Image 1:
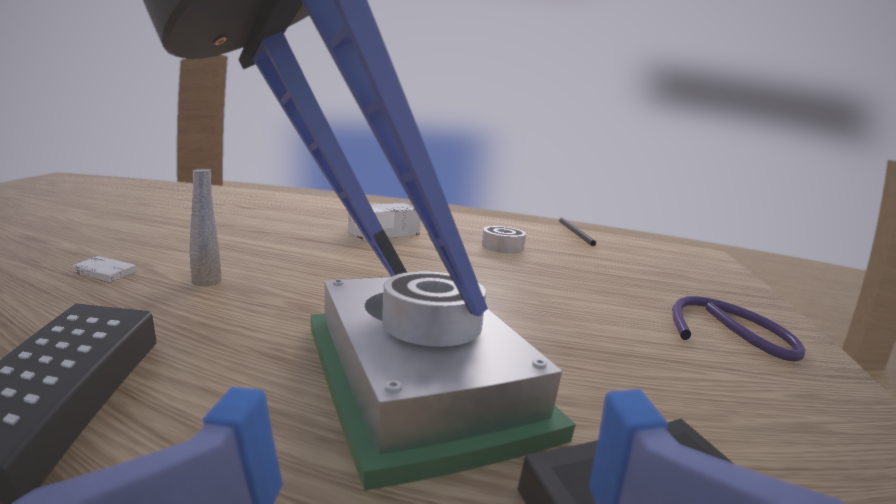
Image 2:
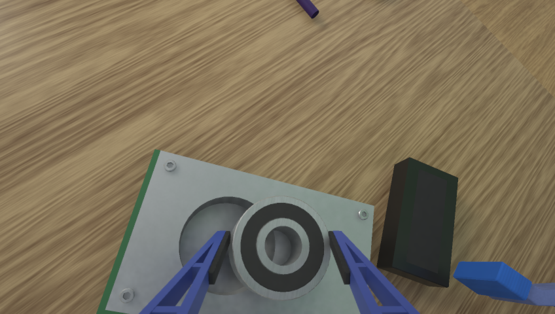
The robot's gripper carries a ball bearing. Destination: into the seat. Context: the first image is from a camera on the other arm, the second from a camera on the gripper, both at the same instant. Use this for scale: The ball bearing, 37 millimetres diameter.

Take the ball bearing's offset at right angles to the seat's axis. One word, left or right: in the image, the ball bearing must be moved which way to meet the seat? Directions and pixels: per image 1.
left

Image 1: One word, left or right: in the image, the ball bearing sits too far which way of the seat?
right

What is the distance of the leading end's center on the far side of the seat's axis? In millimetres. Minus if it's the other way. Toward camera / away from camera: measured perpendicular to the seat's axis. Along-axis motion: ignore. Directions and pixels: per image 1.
-16

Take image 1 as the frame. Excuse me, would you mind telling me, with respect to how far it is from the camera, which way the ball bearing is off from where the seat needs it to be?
Too near the camera

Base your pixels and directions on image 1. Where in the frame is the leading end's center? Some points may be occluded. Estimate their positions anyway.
(432, 324)

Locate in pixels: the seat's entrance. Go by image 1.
(411, 306)

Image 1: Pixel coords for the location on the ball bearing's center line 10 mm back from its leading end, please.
(434, 298)

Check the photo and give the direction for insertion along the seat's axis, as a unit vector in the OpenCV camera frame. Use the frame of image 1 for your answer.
[-0.08, 0.96, 0.27]

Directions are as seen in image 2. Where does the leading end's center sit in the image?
(274, 248)

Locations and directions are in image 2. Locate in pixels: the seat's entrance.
(228, 243)

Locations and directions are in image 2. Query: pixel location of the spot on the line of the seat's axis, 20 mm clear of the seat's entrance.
(235, 239)

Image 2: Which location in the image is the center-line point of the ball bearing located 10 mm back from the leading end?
(280, 246)

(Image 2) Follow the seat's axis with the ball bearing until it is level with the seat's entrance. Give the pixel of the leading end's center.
(274, 248)

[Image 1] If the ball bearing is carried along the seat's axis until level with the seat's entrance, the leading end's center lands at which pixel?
(432, 325)
